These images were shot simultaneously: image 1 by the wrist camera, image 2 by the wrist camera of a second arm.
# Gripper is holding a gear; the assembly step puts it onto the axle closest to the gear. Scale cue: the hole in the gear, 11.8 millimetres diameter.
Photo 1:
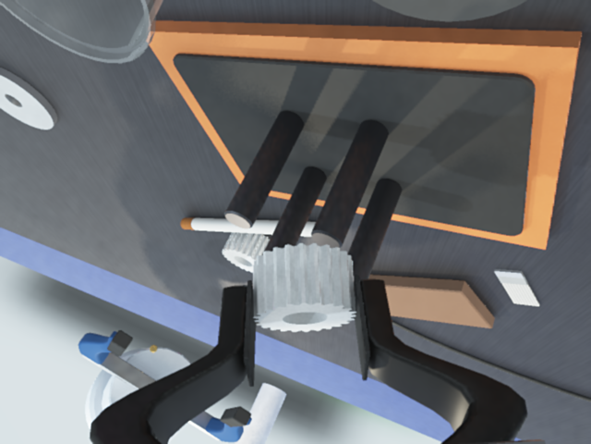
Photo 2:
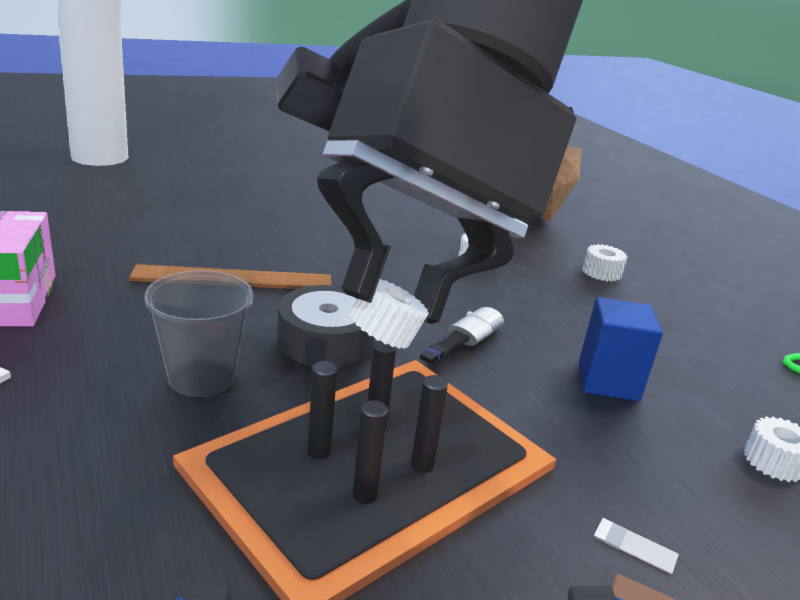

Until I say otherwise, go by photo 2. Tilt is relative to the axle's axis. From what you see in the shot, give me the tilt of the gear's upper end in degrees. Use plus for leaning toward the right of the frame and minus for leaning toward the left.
23°
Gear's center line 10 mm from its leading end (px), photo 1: (304, 298)
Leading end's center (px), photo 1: (302, 263)
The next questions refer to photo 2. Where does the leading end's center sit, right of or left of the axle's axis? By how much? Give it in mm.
3.0 mm left
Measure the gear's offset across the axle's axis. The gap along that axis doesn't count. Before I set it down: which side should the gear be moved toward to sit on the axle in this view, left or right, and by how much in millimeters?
Right, 3.0 millimeters
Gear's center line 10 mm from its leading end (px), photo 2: (391, 307)
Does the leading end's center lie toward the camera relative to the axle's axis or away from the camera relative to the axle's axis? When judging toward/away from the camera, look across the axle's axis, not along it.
Toward
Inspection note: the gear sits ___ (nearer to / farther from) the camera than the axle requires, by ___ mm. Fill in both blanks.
Nearer to, 1.7 mm
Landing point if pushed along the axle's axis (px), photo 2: (377, 346)
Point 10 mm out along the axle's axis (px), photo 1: (311, 272)
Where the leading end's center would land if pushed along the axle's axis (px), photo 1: (314, 237)
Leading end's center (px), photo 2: (379, 328)
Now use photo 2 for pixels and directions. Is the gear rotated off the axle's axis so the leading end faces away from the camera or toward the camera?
Toward
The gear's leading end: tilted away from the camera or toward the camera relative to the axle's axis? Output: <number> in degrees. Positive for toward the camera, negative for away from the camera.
11
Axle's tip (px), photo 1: (325, 241)
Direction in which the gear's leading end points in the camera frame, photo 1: [-0.05, -0.90, 0.44]
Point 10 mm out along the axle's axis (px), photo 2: (387, 323)
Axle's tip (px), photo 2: (385, 345)
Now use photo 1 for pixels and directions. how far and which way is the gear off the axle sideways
3.3 mm left
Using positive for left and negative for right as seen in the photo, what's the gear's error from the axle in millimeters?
+3.3 mm
